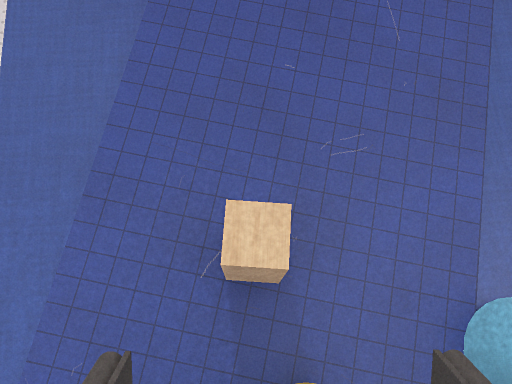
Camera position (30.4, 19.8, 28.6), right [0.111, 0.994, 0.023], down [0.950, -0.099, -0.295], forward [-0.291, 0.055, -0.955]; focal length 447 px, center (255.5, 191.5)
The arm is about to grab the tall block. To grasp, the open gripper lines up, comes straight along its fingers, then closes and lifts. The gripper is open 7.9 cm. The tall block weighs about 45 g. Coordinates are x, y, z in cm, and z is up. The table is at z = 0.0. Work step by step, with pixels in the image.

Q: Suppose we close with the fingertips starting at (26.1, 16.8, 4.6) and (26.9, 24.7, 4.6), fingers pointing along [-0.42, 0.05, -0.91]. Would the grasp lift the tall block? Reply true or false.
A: Open fingertips: (181, 252) and (328, 252)
Their height above the table: 4.6 cm
Way in: clear.
The fingers overlap it by 2.5 cm from their tips.
Width at the pads: 3.3 cm
Once gripped, the pads press on it head-on.
Weight: about 45 g
Center of mass: (255, 246)
The pads can hold that.
Answer: true
